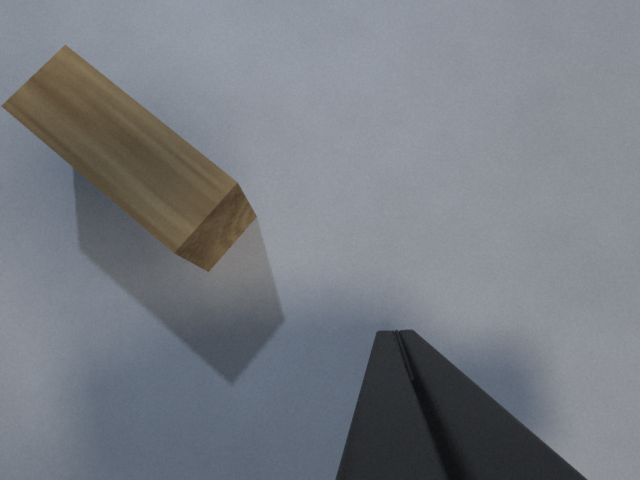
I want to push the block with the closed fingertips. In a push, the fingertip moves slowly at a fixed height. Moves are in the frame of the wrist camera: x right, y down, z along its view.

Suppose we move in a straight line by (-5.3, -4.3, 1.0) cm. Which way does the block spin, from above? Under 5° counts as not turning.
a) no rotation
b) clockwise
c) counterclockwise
c

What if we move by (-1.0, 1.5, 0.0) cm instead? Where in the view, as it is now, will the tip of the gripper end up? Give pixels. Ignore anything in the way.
(359, 395)

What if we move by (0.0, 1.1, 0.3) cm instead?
(392, 375)
